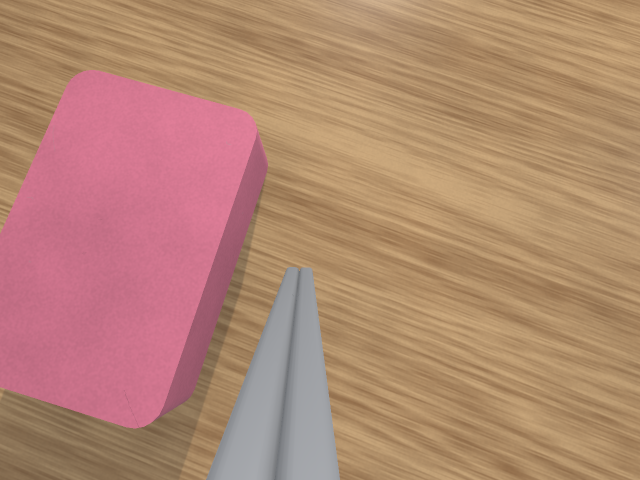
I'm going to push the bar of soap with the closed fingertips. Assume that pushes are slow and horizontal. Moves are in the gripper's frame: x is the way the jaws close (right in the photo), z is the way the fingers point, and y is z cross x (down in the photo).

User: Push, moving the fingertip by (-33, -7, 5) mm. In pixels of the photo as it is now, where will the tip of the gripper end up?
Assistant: (172, 250)

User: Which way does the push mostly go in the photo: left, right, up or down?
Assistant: left

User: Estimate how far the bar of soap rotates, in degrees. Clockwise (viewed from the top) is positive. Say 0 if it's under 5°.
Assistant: 0
